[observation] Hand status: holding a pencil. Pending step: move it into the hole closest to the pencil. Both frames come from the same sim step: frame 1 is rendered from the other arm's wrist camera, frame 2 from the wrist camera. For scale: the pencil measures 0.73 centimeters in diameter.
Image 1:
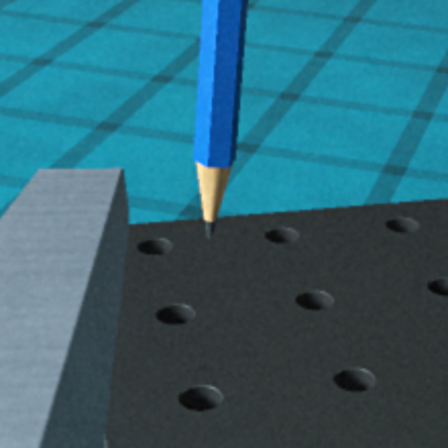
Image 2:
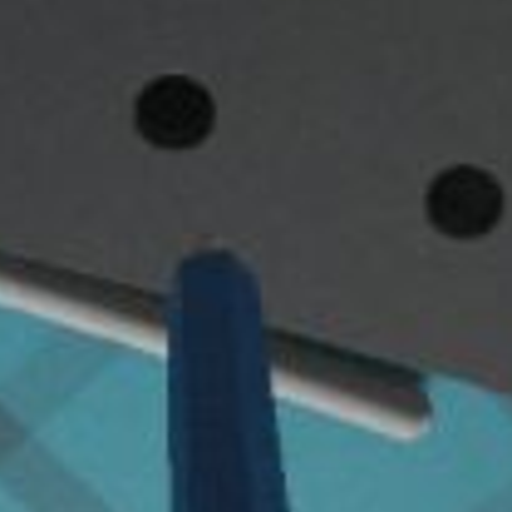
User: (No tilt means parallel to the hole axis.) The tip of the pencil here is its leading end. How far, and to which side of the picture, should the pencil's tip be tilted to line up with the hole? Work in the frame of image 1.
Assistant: 3° to the right

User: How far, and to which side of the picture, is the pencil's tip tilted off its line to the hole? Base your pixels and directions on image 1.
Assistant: 3° to the left

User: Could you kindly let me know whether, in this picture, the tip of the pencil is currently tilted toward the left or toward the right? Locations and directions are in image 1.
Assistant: The tip is tilted toward the left.

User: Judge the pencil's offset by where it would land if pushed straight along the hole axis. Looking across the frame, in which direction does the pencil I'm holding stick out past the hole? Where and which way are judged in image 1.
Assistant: To the right.

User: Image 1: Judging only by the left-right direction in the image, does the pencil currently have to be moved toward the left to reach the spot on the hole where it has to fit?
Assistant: Yes

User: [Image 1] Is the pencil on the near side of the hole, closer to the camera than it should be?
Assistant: Yes

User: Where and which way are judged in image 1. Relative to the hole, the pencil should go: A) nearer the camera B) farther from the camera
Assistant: B

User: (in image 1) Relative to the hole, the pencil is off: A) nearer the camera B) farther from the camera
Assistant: A
